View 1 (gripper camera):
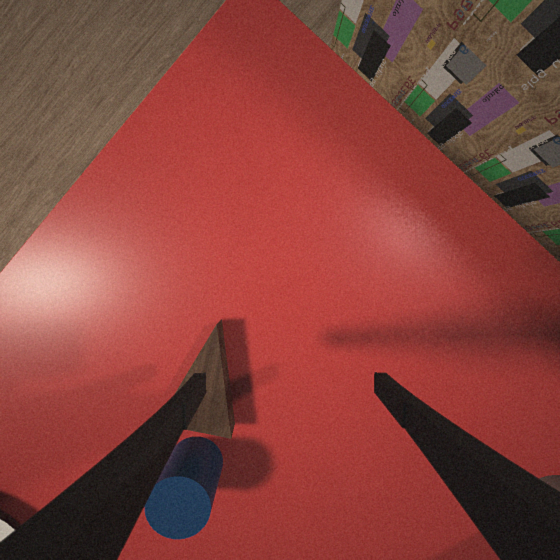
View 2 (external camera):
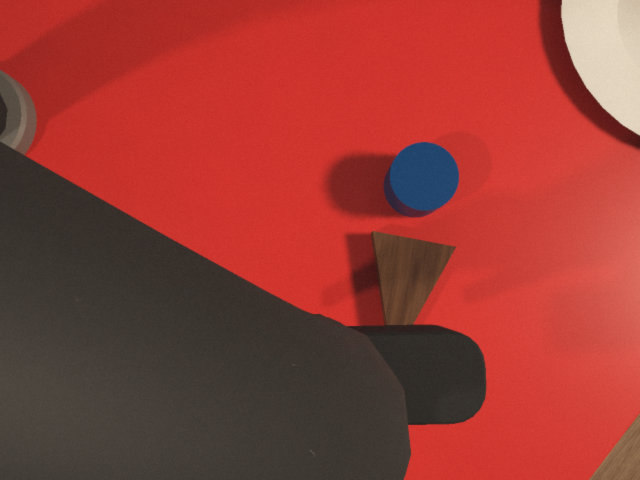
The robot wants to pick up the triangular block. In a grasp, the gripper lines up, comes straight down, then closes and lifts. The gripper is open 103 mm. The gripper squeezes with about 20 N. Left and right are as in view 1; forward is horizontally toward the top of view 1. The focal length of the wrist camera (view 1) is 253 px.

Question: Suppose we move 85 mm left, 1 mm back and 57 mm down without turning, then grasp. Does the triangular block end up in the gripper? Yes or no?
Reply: No

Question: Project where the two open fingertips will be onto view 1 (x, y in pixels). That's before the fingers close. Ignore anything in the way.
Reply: (122, 352) and (246, 352)

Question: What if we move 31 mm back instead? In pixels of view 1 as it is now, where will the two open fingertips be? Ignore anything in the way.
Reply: (207, 431) and (372, 430)

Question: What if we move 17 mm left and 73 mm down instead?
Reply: (209, 345) and (324, 345)

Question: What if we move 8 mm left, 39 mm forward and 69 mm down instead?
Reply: (218, 302) and (335, 303)

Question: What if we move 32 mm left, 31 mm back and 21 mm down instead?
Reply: (168, 412) and (316, 412)

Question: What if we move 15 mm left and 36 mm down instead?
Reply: (199, 360) and (335, 360)

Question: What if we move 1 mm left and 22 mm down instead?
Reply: (213, 368) and (360, 367)

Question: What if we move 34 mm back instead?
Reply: (207, 436) and (372, 435)
